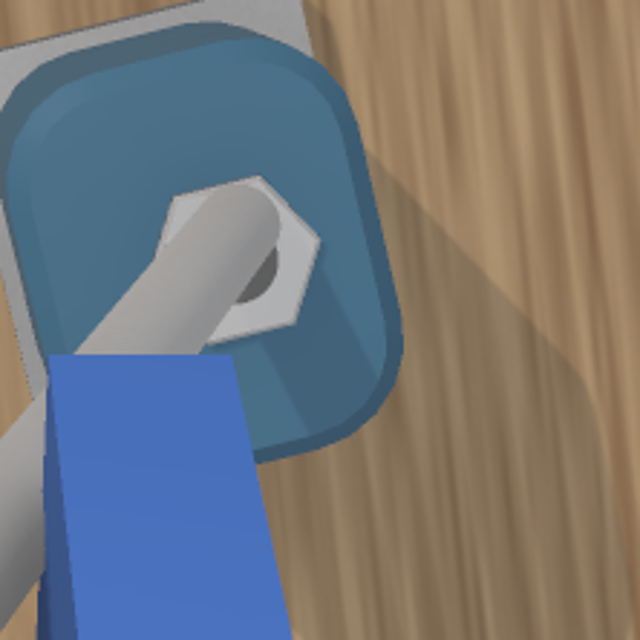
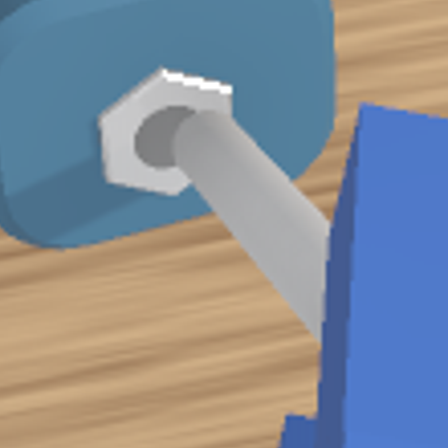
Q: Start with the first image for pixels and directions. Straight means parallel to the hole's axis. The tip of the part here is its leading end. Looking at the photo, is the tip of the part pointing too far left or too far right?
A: It's pointing too far right.

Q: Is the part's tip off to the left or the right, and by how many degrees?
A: The right, 20°

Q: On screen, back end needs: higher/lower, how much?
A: Higher, 8°

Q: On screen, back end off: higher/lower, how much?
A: Lower, 8°

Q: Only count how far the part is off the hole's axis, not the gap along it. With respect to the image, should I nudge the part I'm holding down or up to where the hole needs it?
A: down

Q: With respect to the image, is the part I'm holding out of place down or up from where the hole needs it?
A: up

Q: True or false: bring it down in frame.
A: True
